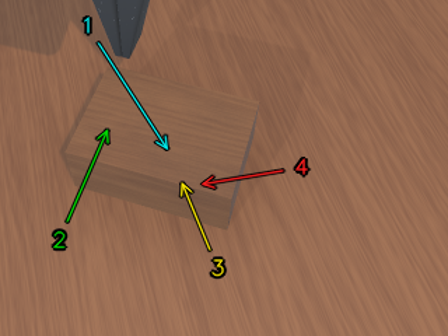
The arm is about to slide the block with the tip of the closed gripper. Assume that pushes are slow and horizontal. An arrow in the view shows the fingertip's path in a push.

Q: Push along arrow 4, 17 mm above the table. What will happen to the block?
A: It slides, and turns clockwise by about 15° (seen from above).
